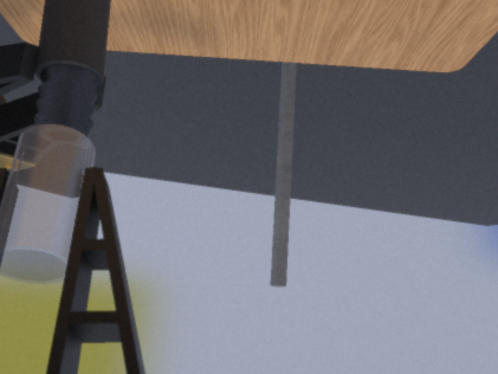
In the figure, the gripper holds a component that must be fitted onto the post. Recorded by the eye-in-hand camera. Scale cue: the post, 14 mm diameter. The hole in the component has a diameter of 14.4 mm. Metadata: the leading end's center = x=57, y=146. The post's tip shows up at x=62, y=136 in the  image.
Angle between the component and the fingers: 0°
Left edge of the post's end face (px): x=38, y=133
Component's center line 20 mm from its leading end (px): x=41, y=222
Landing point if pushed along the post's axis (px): x=59, y=132
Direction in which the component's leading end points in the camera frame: [-0.01, -0.80, 0.60]

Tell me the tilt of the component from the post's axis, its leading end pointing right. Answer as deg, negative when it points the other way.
4

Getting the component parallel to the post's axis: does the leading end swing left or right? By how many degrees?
4° left

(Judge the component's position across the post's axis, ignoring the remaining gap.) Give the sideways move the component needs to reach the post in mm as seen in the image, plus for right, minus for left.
+0.8 mm

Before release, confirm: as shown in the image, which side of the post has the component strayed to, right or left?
Left
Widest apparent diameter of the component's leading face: 78 px
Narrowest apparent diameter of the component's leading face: 43 px

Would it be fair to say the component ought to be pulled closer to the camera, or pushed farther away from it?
pushed

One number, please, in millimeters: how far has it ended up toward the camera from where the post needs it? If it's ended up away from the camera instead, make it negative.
+2.2 mm

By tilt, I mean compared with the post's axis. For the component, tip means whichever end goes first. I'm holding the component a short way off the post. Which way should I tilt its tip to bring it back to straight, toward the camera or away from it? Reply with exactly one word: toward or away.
toward
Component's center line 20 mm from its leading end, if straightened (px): x=47, y=232
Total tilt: 17°
